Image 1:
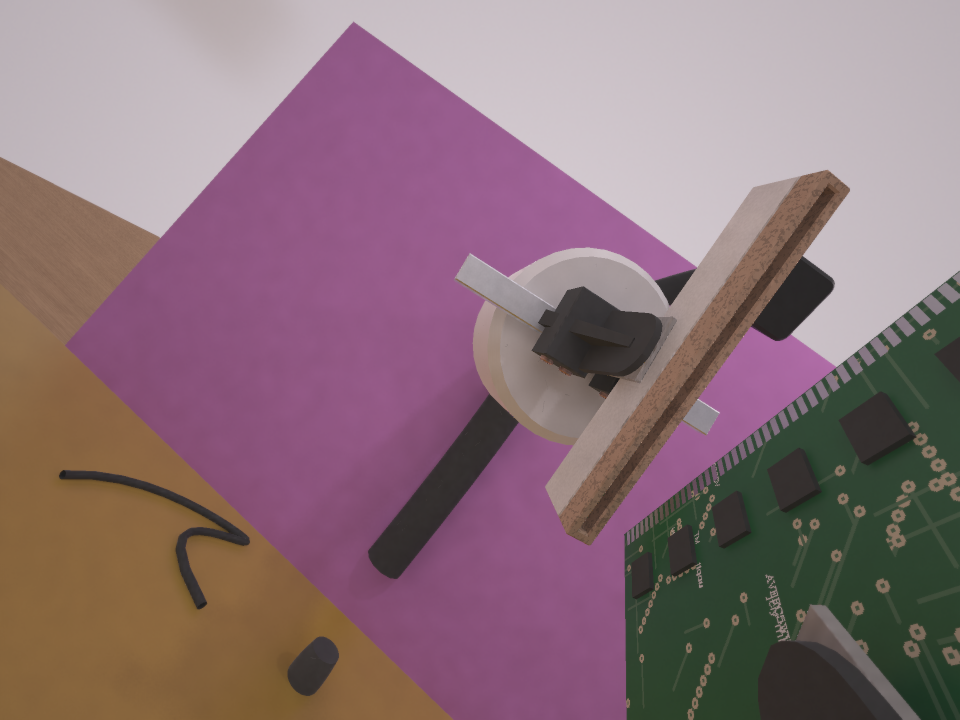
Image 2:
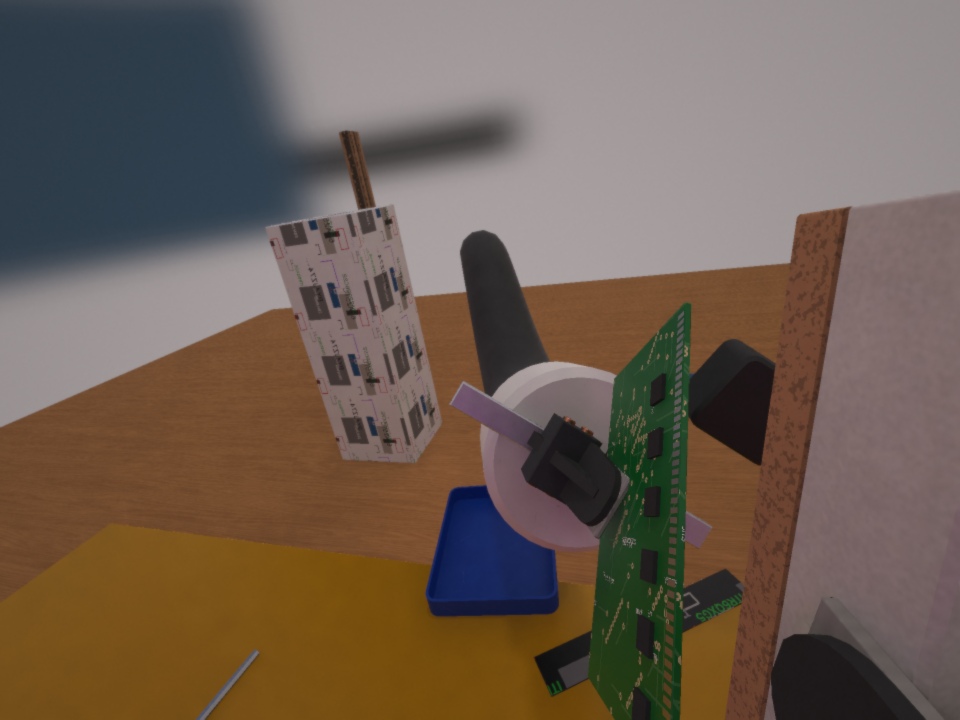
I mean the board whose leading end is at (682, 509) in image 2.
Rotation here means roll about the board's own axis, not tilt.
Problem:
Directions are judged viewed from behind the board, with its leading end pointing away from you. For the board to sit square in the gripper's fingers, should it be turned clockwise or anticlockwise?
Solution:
anticlockwise

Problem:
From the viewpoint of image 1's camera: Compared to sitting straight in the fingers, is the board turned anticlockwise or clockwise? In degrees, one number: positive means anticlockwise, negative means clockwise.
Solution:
-17

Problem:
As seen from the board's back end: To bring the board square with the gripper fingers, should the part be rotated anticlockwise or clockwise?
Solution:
anticlockwise

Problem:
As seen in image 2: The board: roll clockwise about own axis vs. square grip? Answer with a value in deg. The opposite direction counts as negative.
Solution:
-17
